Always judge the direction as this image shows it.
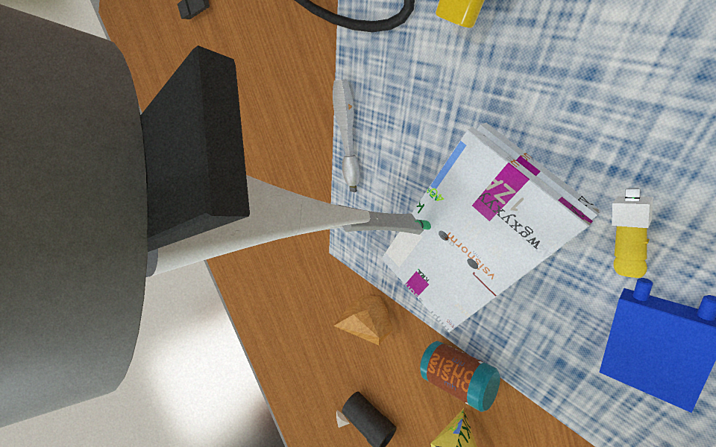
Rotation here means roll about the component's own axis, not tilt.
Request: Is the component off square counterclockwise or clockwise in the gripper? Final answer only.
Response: counterclockwise

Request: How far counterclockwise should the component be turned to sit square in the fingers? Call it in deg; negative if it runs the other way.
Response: -31

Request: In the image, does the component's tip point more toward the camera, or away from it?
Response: away
